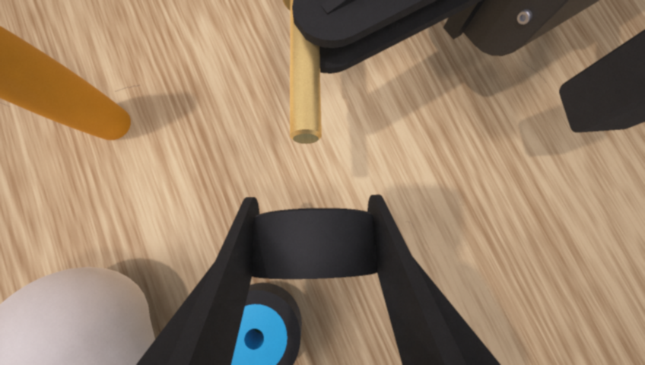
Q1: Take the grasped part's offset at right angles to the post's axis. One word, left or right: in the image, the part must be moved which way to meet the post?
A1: left
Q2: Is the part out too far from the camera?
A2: Yes
